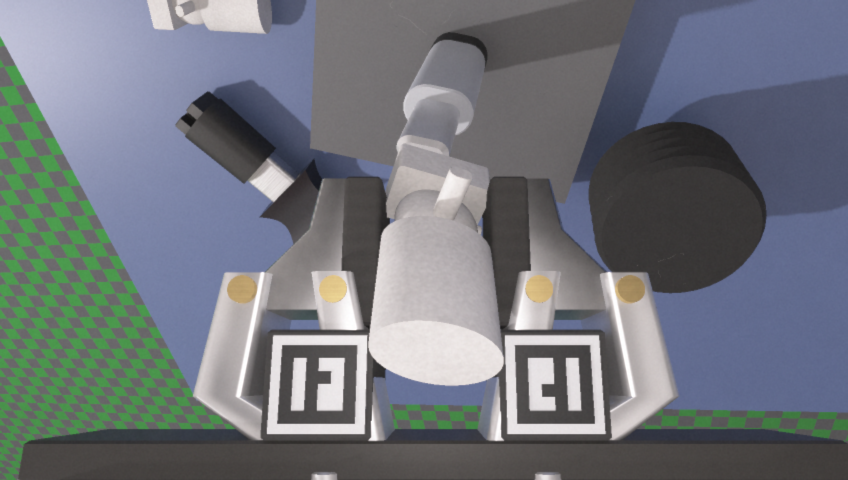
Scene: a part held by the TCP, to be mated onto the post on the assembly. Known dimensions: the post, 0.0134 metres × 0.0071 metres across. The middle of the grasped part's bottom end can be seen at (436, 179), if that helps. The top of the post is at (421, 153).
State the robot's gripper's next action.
Swing the part's tail end 9 deg to the left and 2 deg nearer to the camera, pivoting on its leading end. Turn it 9 deg anticlockwise, as seen from its tail end. Move the part 5 mm to the left and 9 mm further from the camera. Then push it straight on.

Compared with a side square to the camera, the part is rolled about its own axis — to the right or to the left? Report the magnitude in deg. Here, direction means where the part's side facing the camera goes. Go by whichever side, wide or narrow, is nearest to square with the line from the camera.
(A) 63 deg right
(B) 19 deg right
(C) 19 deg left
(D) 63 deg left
B

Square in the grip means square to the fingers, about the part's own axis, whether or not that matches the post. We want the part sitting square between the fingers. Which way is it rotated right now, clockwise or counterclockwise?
Right now it's rotated clockwise, by 19°.
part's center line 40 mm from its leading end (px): (436, 327)
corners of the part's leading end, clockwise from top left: (401, 141), (490, 167), (468, 214), (384, 191)
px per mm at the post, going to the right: 4.1
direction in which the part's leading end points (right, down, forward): [0.00, -0.63, 0.78]
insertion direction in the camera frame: [0.14, -0.56, 0.82]
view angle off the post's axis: 27 deg
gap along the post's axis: 26 mm
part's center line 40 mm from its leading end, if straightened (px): (397, 309)
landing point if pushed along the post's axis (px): (452, 128)
